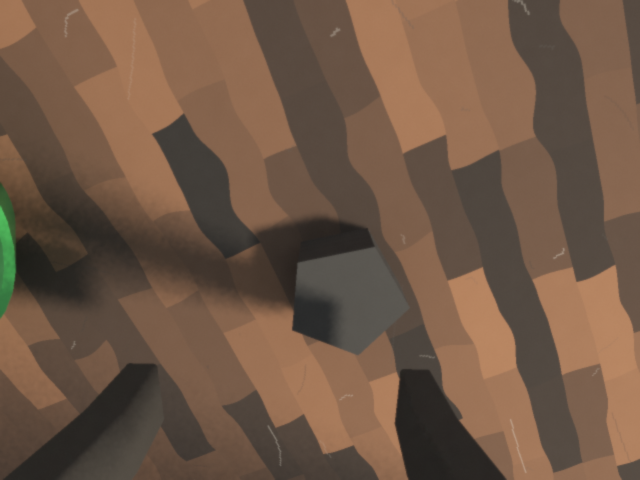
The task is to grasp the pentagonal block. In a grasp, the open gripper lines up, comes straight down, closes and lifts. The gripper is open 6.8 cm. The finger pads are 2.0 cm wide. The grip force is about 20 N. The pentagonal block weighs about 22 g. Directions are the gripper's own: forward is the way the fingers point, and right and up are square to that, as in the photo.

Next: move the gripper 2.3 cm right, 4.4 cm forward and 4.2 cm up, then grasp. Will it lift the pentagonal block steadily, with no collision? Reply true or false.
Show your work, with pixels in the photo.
Open fingertips: (258, 212) and (448, 217)
Their height above the table: 0.7 cm
Way in: clear.
The fingers overlap it by 1.5 cm from their tips.
They only catch its edge, so the first finger pushes it aside.
Answer: false
